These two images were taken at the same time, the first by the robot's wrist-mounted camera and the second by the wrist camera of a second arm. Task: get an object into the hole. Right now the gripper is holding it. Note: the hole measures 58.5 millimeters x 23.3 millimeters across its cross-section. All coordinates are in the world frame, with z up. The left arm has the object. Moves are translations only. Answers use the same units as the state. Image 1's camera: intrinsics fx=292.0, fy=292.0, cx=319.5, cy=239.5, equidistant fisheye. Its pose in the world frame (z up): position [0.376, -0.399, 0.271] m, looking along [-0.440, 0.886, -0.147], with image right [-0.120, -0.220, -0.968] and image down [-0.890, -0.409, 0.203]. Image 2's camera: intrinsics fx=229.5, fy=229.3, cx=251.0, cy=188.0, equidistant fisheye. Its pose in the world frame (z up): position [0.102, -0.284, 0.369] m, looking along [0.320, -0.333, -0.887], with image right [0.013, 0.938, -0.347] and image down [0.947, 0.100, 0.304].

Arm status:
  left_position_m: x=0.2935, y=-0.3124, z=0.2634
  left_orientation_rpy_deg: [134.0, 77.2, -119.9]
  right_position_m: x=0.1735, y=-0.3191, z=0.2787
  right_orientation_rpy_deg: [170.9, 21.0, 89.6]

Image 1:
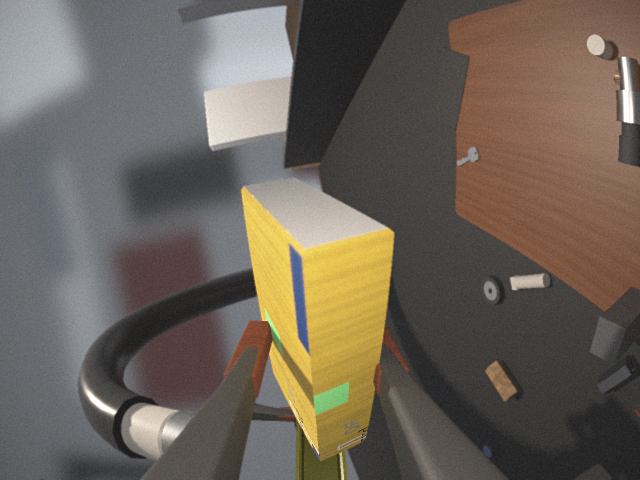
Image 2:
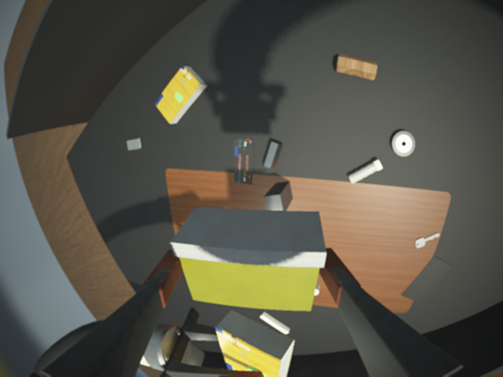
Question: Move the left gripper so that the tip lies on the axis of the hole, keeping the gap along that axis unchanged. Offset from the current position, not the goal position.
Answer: x=-0.0003, y=0.0017, z=-0.0026

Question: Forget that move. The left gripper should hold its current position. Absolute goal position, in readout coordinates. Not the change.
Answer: x=0.2935, y=-0.3124, z=0.2634
